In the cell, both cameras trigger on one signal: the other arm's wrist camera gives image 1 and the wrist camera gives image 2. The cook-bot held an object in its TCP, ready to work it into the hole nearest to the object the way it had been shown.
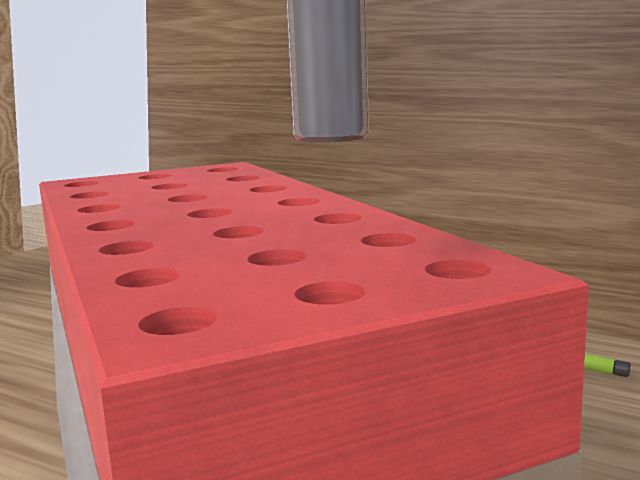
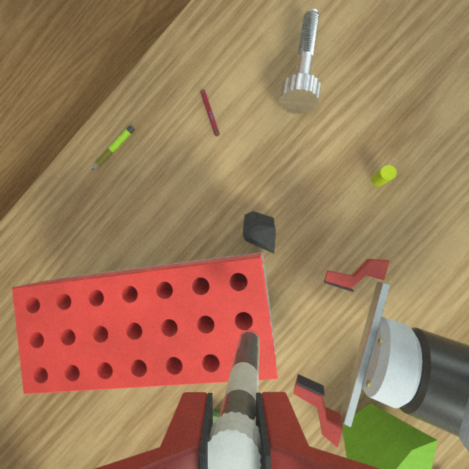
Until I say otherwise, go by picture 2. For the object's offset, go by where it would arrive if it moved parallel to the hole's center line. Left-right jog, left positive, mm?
6.4 mm
